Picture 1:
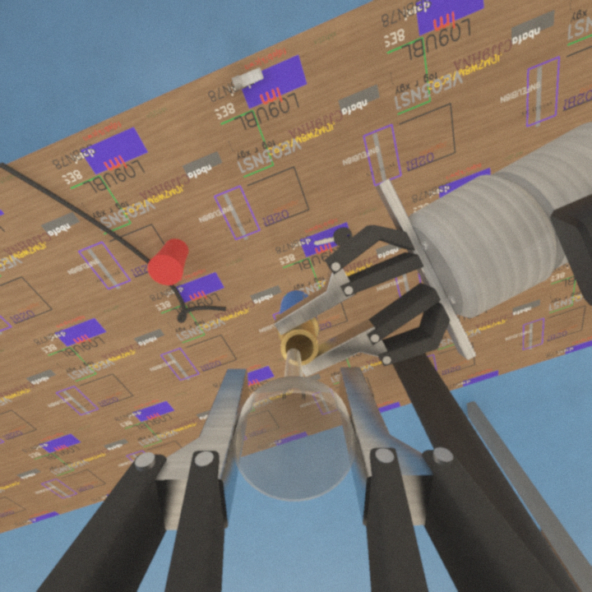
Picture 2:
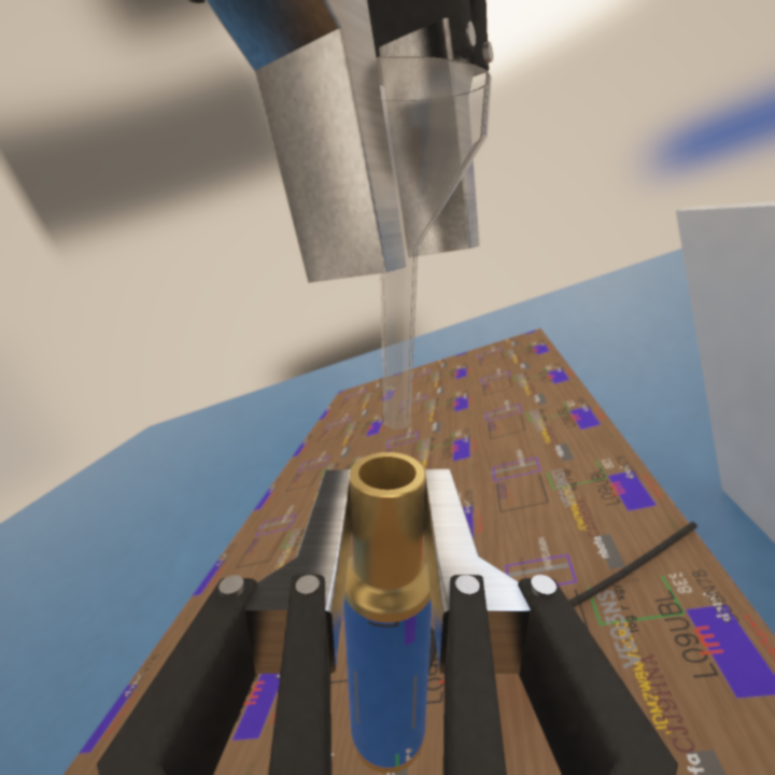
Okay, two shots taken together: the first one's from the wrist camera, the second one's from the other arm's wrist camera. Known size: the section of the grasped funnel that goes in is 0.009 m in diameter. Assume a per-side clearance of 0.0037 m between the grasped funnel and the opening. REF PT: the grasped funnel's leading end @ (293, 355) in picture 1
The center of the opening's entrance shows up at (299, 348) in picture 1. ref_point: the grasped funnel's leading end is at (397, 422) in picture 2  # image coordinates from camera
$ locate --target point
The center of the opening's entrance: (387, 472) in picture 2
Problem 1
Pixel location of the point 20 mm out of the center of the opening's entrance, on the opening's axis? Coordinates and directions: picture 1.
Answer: (300, 361)
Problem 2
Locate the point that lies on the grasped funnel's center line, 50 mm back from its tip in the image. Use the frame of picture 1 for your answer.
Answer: (294, 401)
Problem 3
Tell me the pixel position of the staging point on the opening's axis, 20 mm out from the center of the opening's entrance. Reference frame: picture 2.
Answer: (387, 408)
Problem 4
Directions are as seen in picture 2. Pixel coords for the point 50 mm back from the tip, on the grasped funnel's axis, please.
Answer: (398, 229)
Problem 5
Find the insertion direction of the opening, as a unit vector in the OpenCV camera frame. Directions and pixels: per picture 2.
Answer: [0.00, 0.92, 0.40]
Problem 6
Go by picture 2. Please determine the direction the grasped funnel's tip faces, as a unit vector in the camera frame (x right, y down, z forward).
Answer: [0.00, 0.92, 0.40]
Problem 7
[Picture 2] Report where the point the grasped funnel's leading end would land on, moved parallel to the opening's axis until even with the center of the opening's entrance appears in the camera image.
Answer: (396, 467)
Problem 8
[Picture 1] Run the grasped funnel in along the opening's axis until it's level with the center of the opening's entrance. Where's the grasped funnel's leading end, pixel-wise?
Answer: (293, 346)
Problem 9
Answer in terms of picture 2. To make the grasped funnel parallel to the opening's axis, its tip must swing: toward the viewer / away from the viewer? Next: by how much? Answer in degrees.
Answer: 0°
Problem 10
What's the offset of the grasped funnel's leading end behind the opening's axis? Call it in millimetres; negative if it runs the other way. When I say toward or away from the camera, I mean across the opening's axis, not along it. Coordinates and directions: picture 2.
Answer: +2.5
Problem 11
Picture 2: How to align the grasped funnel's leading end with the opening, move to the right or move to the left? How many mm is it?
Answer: left, 2.7 mm
